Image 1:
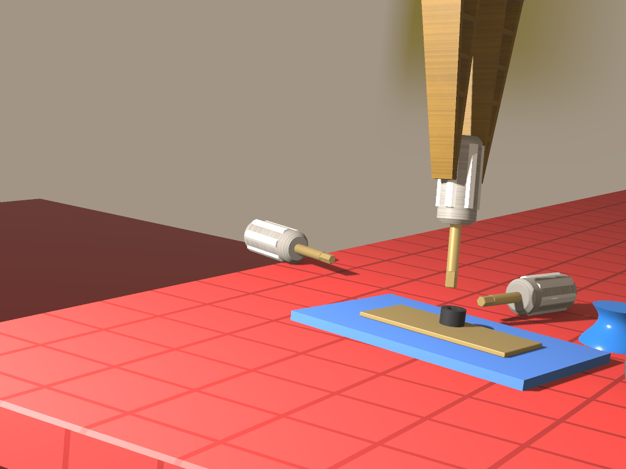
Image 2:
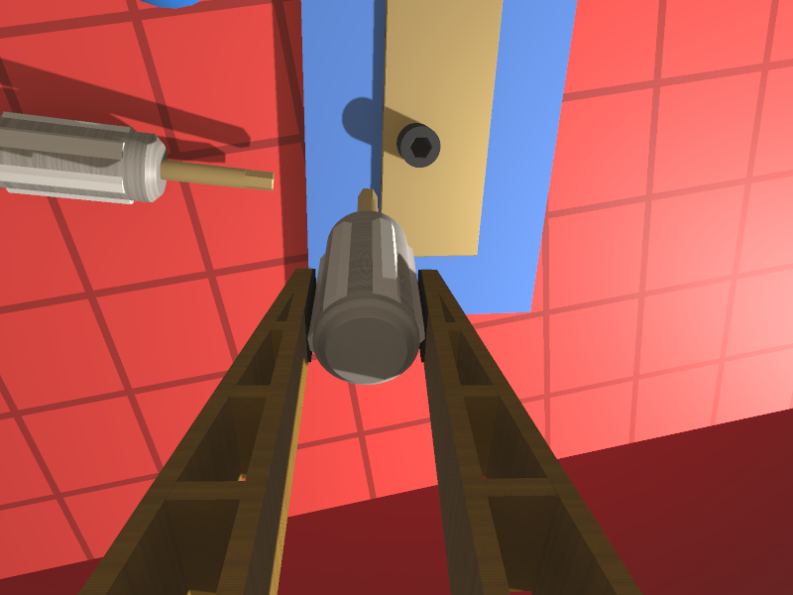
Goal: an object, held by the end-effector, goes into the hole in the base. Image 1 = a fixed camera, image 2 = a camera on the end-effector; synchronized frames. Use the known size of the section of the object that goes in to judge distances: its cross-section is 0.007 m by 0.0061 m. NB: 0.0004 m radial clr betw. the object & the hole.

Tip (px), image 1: [450, 287]
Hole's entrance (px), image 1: [453, 308]
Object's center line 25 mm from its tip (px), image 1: [454, 246]
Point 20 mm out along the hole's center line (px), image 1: [458, 275]
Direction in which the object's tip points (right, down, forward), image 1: [-0.08, 1.00, 0.01]
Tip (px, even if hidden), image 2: [367, 196]
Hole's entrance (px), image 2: [420, 147]
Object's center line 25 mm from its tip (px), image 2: [367, 224]
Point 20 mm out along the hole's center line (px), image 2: [432, 157]
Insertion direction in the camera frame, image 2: [-0.16, -0.41, 0.90]
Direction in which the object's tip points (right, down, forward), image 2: [-0.04, -0.51, 0.86]
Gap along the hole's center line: 7.1 mm
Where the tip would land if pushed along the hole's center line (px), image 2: [365, 191]
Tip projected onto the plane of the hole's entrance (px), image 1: [449, 298]
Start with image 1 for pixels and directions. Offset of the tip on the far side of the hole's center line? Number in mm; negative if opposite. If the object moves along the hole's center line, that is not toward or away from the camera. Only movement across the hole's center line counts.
+25.6
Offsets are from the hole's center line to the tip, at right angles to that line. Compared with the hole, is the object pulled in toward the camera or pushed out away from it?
Pushed out
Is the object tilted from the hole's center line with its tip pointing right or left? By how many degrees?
2° right
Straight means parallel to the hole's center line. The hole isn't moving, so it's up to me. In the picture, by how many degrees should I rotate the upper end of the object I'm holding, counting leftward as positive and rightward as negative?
-2°
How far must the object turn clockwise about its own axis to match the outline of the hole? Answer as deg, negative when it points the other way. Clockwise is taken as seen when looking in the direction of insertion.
+1
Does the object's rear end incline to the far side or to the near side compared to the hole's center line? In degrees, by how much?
9° to the far side
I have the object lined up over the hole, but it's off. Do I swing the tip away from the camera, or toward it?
Away from the camera.
